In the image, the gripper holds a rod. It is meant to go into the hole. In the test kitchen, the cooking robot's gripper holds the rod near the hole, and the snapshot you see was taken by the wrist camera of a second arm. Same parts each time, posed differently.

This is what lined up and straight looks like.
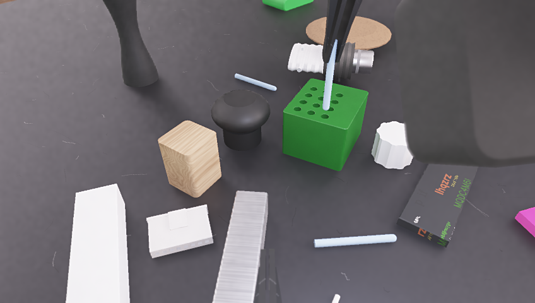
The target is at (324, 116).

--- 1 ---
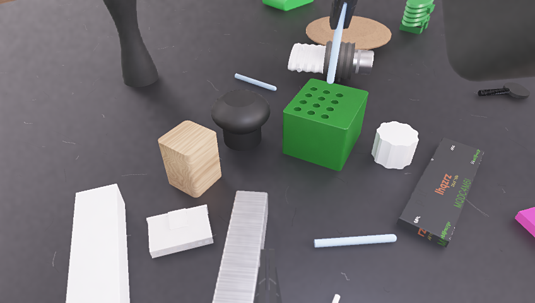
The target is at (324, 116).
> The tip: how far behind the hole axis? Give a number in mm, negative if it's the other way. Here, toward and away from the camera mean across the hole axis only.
-2.0
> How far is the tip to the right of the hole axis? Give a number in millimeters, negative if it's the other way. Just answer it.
0.7
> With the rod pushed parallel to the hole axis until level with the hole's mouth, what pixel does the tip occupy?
(325, 118)
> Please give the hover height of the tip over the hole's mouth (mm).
27.4

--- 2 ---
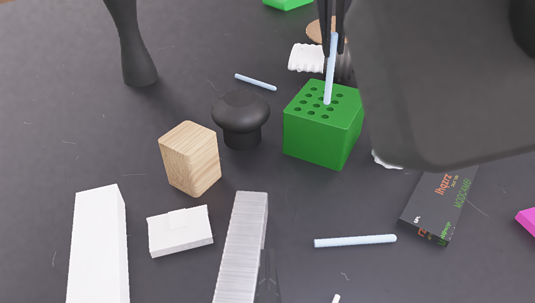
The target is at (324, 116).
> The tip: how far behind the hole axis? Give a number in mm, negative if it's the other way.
0.2
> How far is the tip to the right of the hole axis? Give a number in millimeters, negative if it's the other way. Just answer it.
0.2
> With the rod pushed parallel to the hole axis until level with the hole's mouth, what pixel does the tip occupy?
(325, 116)
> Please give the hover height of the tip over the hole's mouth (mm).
9.8

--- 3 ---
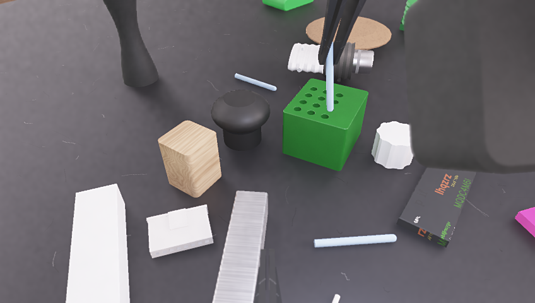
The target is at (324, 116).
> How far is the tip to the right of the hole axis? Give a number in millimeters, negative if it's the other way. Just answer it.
3.2
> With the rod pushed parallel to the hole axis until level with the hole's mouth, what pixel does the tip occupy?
(329, 116)
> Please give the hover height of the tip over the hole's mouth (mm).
4.7

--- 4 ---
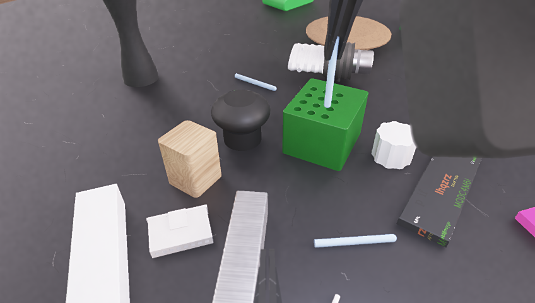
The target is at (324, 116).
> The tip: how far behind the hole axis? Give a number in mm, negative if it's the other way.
0.8
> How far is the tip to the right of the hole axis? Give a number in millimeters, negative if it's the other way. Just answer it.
0.9
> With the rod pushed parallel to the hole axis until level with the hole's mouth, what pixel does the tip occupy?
(326, 115)
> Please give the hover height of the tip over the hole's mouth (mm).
7.1

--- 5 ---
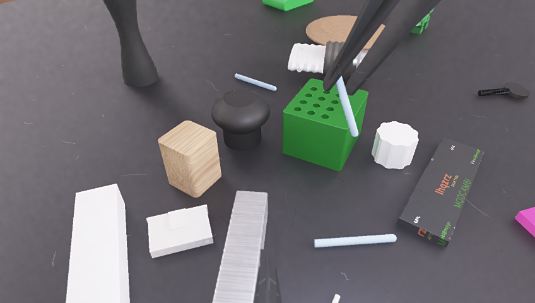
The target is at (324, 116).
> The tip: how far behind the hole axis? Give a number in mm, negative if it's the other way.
-18.2
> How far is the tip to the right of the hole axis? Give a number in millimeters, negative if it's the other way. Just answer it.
22.2
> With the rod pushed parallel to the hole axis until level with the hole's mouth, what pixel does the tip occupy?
(355, 136)
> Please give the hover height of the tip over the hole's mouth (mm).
0.3

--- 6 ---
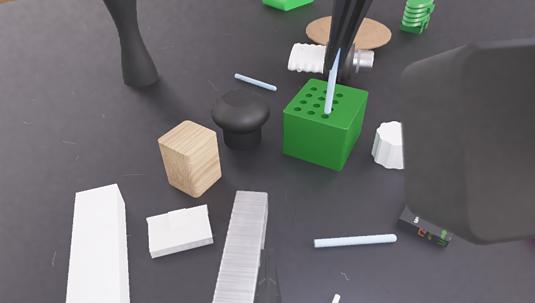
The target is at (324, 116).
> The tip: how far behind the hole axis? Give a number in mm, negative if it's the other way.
2.4
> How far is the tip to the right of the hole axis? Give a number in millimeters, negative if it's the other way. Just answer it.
1.3
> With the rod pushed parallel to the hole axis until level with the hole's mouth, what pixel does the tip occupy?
(326, 114)
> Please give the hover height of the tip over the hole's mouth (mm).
1.1

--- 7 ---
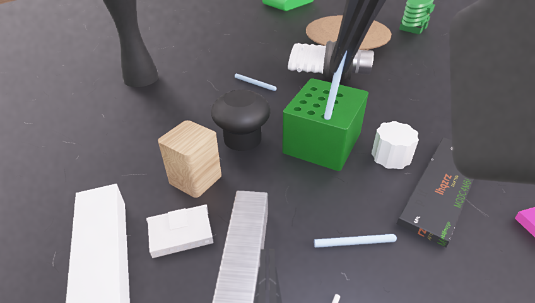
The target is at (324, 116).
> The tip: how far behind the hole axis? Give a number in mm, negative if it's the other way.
-4.8
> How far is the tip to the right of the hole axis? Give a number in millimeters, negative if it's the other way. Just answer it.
1.6
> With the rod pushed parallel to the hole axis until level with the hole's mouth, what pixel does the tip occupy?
(326, 120)
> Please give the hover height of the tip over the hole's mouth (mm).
1.0
